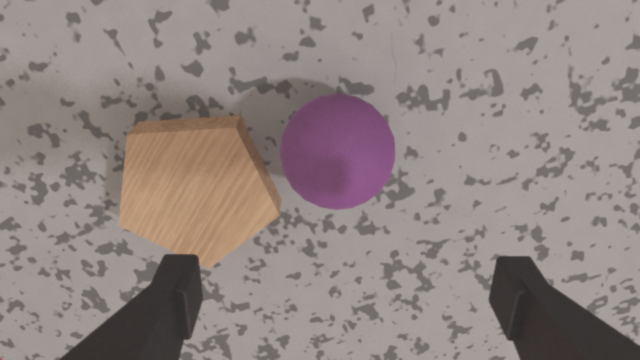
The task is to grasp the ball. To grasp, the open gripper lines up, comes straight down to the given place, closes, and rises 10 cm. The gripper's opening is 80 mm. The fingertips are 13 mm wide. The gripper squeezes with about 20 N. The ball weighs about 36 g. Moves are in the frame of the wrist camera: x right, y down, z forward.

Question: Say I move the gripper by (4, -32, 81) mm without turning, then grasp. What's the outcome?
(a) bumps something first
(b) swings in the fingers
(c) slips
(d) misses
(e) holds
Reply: e
